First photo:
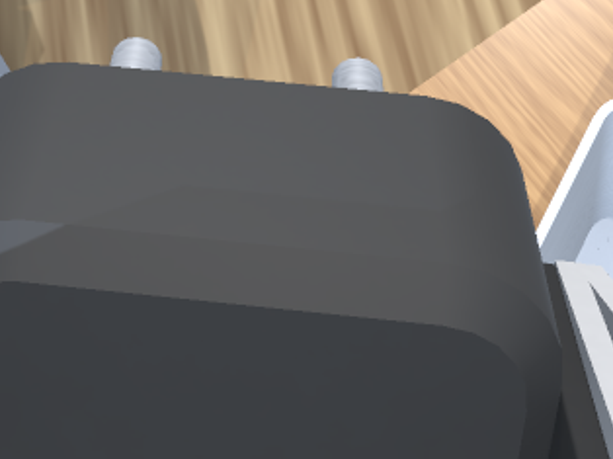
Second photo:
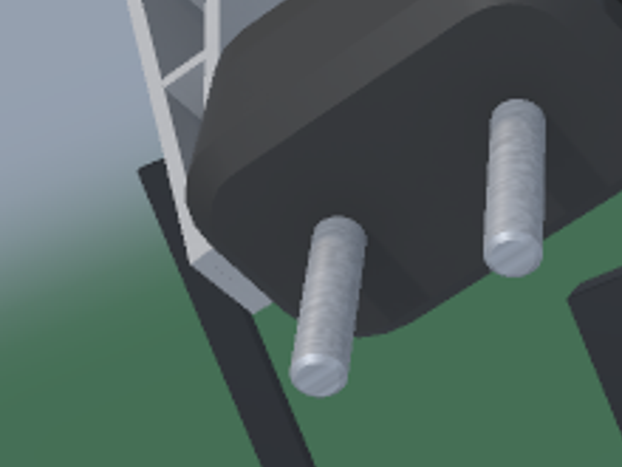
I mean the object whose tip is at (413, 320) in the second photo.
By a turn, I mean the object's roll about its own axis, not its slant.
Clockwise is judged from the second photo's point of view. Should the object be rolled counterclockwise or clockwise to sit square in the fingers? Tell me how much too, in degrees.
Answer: 0°
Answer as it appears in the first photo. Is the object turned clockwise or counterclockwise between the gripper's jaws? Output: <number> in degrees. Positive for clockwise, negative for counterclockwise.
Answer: 0
